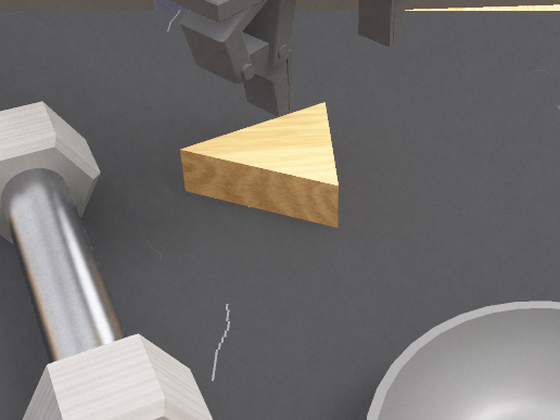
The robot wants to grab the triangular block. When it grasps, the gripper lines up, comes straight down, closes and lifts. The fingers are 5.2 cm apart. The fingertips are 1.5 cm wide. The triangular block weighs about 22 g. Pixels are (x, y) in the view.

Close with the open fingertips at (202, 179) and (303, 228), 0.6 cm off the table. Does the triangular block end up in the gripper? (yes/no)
no
